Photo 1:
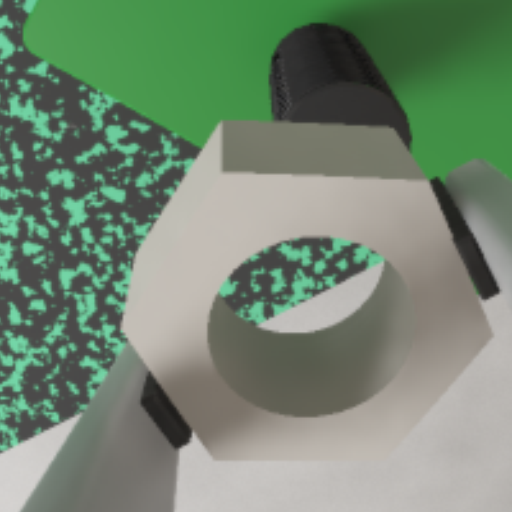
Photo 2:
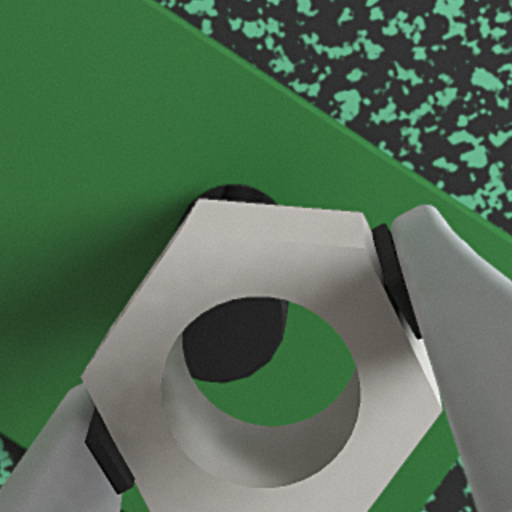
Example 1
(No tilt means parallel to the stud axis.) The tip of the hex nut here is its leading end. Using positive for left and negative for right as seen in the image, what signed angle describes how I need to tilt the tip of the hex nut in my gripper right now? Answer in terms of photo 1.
-2°
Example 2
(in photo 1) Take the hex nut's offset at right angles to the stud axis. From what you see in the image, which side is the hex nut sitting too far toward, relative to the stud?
The left
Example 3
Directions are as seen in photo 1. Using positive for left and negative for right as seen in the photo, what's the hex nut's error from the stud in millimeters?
+11 mm
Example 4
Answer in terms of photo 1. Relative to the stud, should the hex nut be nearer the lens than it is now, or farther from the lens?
Nearer
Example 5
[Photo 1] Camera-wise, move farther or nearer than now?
Nearer
